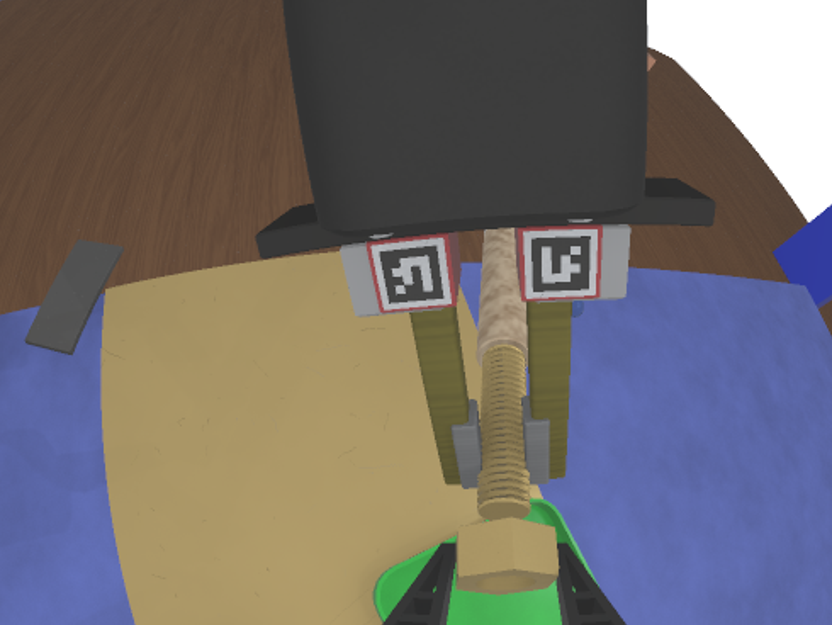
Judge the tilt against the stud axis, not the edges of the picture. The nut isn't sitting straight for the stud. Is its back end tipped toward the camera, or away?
Away
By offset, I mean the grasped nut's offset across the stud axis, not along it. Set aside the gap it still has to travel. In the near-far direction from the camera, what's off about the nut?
It's too near the camera.
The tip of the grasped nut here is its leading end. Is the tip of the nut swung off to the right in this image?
No.
